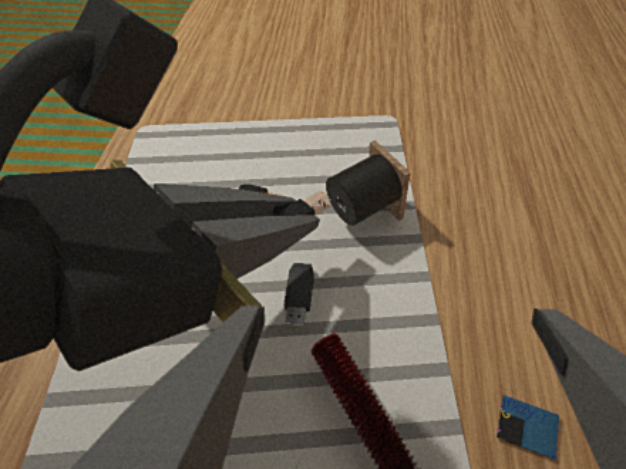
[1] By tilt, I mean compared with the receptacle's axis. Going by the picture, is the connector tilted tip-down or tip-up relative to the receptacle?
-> tip-up

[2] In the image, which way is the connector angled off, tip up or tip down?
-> Tip up

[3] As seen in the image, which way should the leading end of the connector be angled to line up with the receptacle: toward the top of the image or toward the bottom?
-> bottom

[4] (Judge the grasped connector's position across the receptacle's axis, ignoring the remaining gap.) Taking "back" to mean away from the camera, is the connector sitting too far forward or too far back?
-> too far forward

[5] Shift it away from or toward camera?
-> Away

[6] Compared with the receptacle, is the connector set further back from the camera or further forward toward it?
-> Further forward

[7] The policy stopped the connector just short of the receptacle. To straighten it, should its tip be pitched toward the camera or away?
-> Its tip should be pitched toward the camera.

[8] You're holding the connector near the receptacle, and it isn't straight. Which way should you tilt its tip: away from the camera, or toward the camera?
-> toward

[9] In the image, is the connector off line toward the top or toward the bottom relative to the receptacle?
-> Toward the top

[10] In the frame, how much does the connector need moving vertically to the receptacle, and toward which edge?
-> 9 mm, toward the bottom edge
